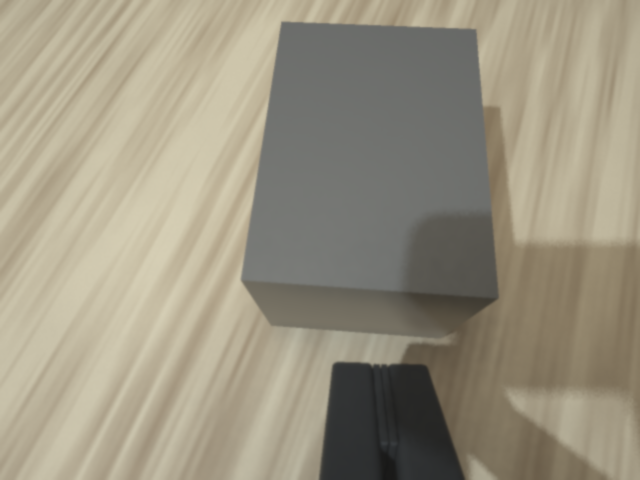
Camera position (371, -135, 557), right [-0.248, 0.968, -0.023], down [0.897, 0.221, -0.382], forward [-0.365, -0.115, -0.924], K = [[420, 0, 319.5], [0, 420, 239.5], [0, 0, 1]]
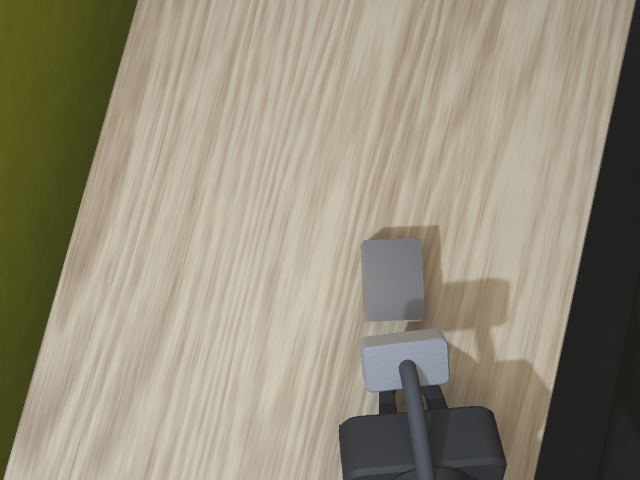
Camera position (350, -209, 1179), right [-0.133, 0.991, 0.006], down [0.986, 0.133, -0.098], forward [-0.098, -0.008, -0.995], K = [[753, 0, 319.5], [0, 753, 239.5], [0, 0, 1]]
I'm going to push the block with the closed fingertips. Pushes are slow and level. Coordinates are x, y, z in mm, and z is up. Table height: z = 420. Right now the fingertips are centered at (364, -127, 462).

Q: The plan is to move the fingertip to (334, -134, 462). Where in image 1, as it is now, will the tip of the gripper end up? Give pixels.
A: (372, 251)

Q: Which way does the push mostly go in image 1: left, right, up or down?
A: up

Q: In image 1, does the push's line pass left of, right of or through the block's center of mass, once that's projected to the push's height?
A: Through it

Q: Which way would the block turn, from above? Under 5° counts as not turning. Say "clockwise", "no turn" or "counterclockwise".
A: no turn
